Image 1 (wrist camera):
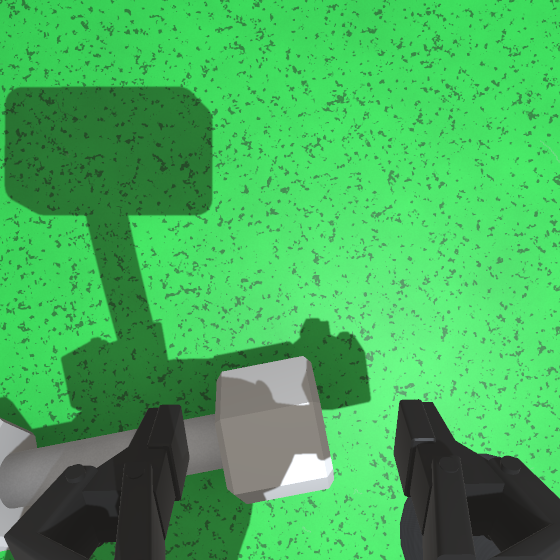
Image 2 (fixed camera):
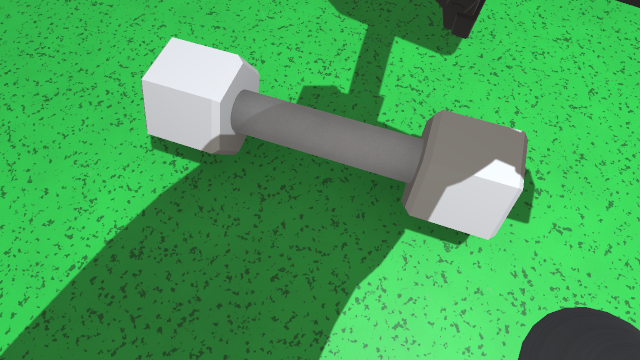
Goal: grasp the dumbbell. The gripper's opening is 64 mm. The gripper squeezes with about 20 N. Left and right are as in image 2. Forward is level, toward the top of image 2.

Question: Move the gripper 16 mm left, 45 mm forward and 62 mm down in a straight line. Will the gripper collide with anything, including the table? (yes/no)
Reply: no
